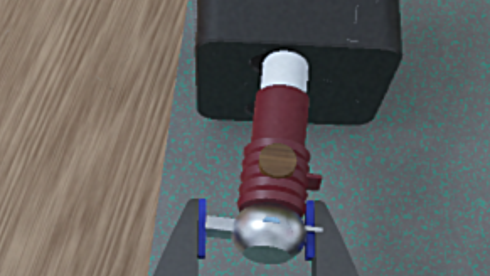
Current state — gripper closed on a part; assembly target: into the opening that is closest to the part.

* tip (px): (285, 64)
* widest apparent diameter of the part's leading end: 42 px
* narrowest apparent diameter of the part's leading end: 24 px
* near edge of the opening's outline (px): (273, 54)
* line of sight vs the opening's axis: 64°
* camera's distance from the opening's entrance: 28.8 cm
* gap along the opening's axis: 4 mm
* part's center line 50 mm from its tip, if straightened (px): (284, 210)
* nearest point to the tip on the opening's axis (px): (272, 74)
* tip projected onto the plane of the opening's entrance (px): (286, 54)
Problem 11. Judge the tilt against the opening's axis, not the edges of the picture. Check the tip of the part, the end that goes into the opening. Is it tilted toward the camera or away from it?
Away from it
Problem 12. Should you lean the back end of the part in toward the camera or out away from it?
away
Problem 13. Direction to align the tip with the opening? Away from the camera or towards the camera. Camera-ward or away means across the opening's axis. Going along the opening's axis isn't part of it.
away
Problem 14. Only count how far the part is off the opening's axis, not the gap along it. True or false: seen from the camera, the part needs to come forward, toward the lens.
False
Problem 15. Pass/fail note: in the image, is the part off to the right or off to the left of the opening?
Off to the right
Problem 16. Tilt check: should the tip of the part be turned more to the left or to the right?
left
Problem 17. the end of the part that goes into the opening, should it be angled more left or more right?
left
